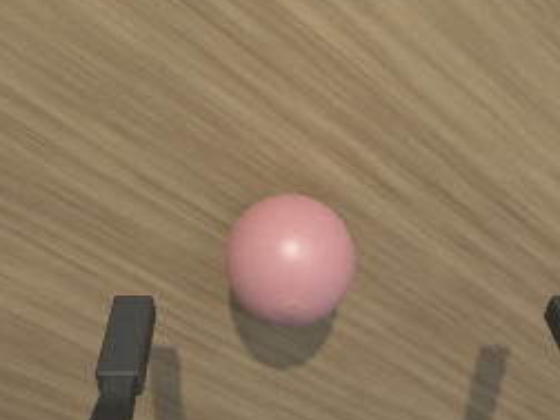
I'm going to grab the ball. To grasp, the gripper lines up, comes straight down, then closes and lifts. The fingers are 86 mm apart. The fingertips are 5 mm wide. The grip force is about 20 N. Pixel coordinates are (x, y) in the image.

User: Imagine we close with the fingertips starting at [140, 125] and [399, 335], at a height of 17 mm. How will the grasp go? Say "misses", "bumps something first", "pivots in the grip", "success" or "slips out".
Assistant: success
